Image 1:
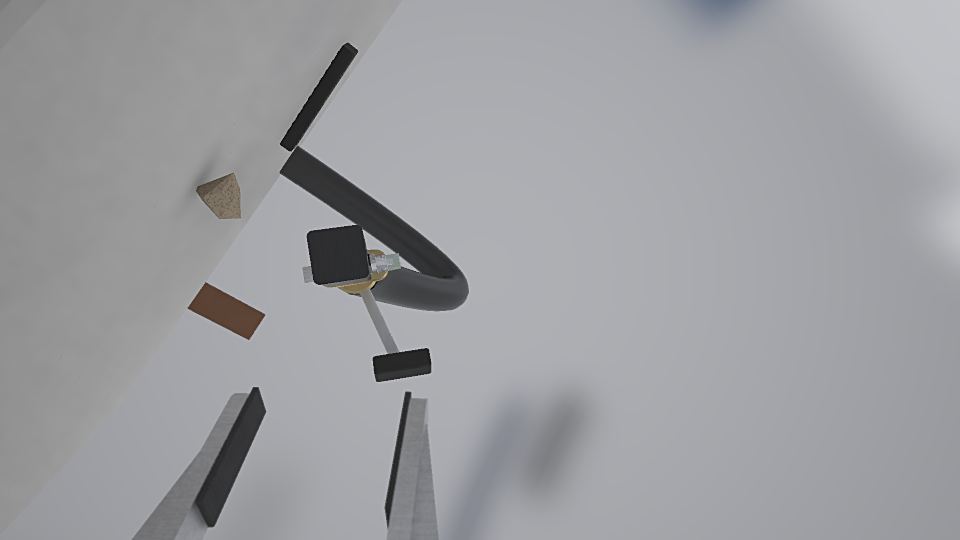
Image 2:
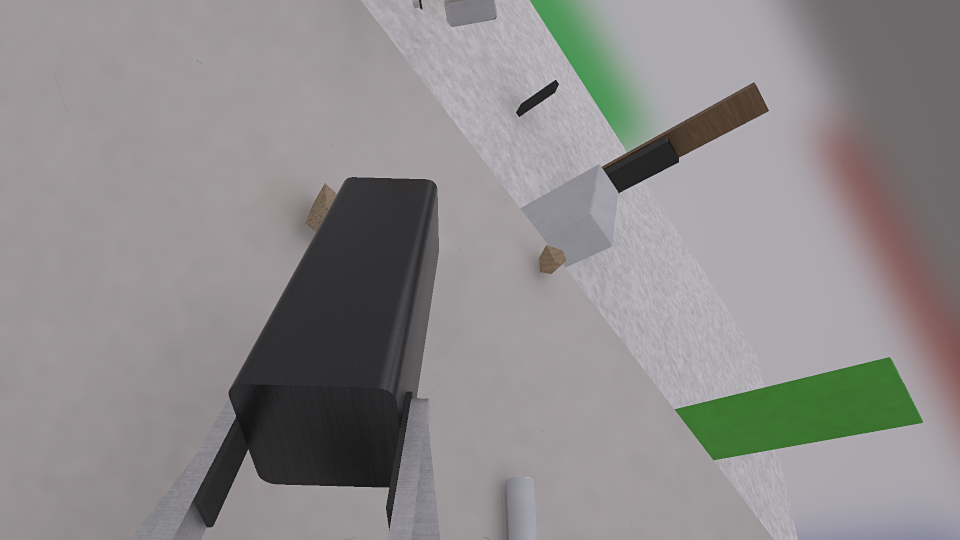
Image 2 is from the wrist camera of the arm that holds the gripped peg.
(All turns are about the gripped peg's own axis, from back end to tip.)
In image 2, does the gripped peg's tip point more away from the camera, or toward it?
Away
